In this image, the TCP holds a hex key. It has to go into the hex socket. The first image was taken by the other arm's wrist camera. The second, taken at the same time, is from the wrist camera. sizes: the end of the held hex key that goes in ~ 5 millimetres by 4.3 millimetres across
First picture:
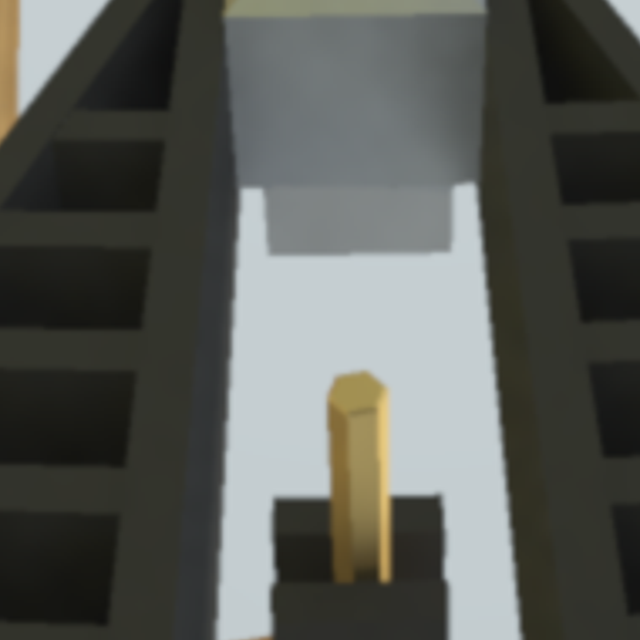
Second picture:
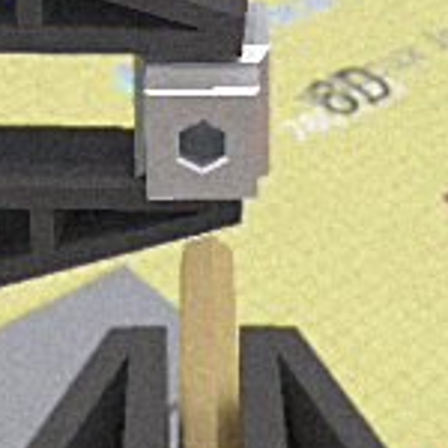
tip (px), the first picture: (357, 391)
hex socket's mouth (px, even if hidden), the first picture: (358, 199)
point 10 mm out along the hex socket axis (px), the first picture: (360, 293)
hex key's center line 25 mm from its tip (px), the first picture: (361, 561)
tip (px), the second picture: (206, 256)
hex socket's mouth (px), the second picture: (202, 146)
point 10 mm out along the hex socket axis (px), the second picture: (202, 191)
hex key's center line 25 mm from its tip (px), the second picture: (209, 418)
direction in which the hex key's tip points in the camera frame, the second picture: [-0.04, -0.45, 0.89]
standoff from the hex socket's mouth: 22.0 mm
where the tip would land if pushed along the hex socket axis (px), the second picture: (204, 150)
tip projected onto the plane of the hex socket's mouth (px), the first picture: (352, 196)
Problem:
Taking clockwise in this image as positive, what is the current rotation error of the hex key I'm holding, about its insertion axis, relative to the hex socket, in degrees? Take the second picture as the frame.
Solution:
+12°
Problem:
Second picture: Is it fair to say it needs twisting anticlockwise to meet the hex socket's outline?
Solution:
Yes
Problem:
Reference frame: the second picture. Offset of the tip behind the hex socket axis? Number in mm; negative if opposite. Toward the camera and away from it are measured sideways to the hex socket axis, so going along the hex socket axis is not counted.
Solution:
0.4
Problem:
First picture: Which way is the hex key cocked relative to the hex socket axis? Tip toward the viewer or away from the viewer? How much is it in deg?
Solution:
0°
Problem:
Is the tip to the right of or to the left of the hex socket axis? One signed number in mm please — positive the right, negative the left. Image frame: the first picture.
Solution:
-0.4
